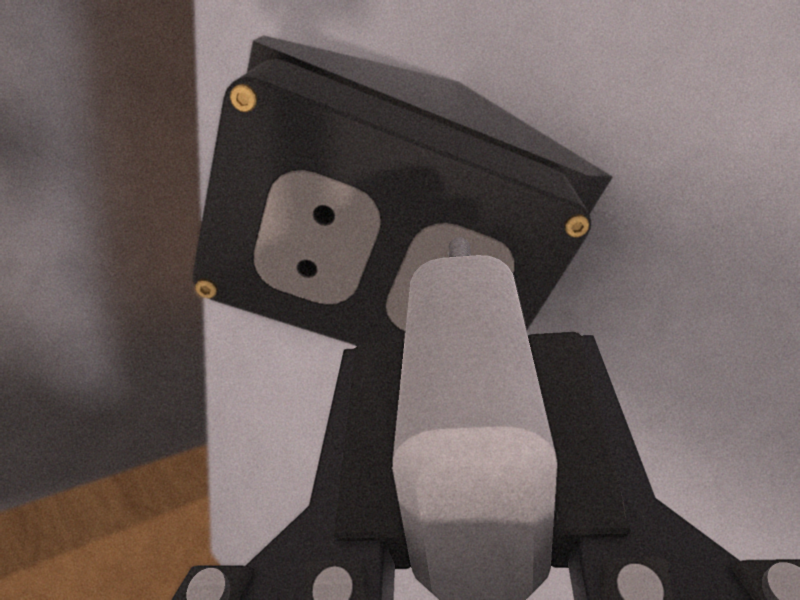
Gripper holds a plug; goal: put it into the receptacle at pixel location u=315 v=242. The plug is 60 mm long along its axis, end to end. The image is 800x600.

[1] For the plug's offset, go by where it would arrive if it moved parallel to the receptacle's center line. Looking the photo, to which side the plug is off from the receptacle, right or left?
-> Right
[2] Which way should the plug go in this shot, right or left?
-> It should go left.
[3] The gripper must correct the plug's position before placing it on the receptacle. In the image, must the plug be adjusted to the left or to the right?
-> To the left
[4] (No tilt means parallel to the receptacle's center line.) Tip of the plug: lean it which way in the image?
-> Left
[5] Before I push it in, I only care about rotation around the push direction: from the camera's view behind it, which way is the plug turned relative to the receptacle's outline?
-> Counterclockwise
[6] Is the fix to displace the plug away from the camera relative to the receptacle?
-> Yes
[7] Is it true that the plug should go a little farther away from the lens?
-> Yes
